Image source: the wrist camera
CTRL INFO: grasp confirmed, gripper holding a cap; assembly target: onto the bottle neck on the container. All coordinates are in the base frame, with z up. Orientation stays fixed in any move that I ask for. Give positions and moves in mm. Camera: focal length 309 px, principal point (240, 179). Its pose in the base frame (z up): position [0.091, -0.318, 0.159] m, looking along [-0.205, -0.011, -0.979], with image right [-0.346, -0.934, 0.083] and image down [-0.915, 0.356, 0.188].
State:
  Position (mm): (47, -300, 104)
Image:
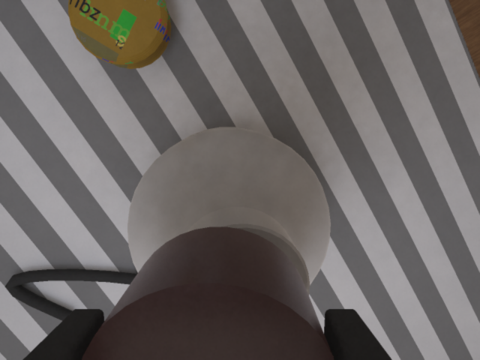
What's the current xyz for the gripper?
(47, -300, 104)

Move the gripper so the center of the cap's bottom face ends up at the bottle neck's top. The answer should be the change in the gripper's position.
(-2, -6, -8)
